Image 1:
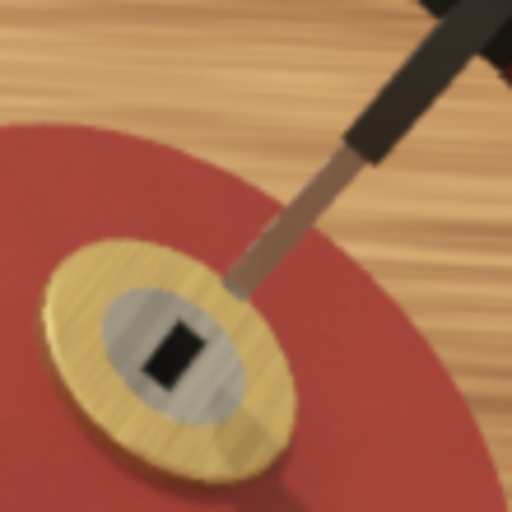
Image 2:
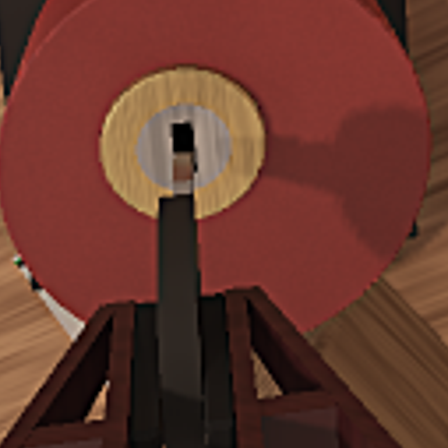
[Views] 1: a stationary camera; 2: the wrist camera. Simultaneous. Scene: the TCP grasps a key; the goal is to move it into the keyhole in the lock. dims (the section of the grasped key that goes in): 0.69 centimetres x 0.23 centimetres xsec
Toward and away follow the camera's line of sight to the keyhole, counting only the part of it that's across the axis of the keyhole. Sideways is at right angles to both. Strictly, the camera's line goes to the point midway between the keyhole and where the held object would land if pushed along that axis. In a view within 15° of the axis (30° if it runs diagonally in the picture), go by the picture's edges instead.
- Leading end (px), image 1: (235, 287)
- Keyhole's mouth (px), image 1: (173, 356)
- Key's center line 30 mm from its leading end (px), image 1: (444, 52)
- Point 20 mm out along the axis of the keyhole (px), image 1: (304, 214)
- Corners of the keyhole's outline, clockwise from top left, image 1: (178, 318), (207, 342), (169, 394), (139, 369)
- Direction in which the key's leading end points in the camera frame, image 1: [-0.41, 0.66, 0.63]
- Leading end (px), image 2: (183, 160)
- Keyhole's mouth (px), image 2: (184, 147)
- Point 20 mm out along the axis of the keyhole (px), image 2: (186, 239)
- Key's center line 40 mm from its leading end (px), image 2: (183, 388)
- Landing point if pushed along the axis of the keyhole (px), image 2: (182, 130)
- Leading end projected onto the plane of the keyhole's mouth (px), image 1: (187, 339)
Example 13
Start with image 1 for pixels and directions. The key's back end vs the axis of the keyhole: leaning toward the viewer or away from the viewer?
Away
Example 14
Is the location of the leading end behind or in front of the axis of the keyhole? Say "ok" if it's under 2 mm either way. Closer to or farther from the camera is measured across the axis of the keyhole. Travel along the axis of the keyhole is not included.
Behind
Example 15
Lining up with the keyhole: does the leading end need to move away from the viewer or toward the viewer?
Toward
